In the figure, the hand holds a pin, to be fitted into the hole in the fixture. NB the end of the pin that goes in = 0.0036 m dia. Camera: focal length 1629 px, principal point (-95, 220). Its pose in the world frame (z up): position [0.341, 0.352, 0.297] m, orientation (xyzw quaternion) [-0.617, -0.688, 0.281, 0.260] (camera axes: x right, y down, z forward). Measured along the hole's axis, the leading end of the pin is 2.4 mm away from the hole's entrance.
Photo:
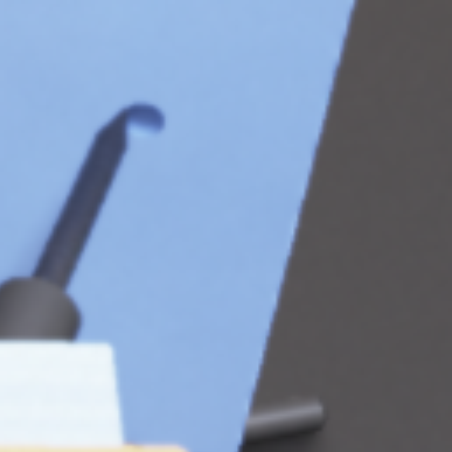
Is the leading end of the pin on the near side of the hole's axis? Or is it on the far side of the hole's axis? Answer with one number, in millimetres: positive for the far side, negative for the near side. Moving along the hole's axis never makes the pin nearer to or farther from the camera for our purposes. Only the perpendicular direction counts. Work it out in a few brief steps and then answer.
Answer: Tip at (125, 109), hole at (143, 120)
Gap along the axis ≈ 2.4 mm
Pushed straight in, it lands at (128, 94)
Its miss has a component of 22.4 px to the near side
Scale that way ≈ 7.17 px/mm
Offset = 22.4 / 7.17 = 3.1 mm
Answer: -3.1
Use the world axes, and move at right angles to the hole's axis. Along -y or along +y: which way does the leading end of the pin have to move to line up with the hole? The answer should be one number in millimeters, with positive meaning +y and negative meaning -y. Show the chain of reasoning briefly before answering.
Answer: Move right ≈ 2.1 mm, along [0.13, 0.99, -0.04]
Move to the far side ≈ 3.1 mm, along [-0.01, -0.04, -1.00]
y: 2.1 × 0.99 + 3.1 × -0.04 = 2.0 mm
Answer: 2.0
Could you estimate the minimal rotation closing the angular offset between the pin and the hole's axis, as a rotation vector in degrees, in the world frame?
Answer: [0, 0, 8]
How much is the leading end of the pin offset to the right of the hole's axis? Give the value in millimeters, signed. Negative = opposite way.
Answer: -2.1
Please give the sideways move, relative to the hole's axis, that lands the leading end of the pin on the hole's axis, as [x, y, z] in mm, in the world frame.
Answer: [0.2, 1.9, -3.2]
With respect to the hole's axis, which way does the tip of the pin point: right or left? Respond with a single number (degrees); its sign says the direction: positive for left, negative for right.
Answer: -8
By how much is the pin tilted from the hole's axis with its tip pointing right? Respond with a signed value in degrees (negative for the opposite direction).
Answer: 8
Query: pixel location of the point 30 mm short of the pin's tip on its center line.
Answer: (38, 308)
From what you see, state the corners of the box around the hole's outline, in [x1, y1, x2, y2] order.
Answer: [121, 103, 165, 136]
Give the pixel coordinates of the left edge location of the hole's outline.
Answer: (121, 115)
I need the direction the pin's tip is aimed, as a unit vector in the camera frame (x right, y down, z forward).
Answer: [0.36, -0.66, 0.66]
